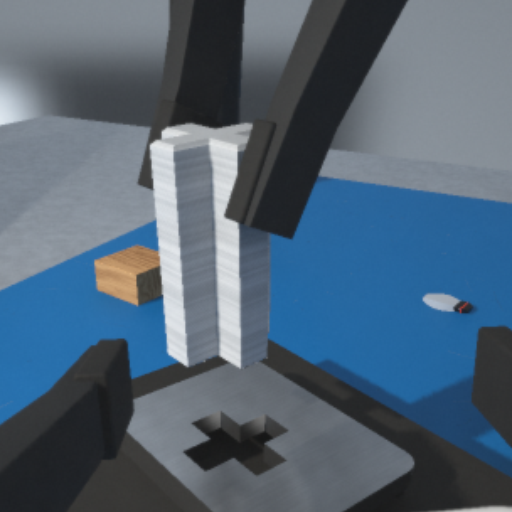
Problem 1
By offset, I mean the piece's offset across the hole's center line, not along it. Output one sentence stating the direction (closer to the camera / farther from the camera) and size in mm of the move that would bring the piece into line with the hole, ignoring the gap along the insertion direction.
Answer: Move it 10 mm closer to the camera.
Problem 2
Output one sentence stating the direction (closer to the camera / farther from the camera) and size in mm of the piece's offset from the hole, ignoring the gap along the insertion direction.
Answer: The piece is 10 mm farther from the camera.
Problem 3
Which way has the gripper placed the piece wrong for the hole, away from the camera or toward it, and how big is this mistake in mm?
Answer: Away from the camera, 10 mm.
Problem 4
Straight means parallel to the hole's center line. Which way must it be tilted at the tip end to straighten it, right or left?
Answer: left
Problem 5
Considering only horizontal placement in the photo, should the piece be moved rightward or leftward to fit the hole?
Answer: It should be moved rightward.
